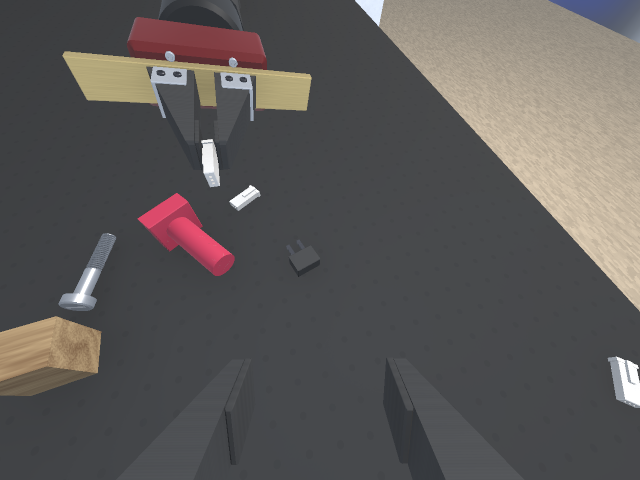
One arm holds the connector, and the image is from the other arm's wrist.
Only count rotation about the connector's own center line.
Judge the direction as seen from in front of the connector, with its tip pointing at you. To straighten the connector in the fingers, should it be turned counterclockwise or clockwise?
clockwise
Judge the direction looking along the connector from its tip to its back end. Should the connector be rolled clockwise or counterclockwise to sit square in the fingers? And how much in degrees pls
8.7 deg clockwise
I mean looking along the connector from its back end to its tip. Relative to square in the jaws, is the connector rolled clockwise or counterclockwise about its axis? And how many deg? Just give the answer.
8.7 deg clockwise
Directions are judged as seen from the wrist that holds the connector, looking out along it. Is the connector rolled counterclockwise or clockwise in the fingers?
clockwise
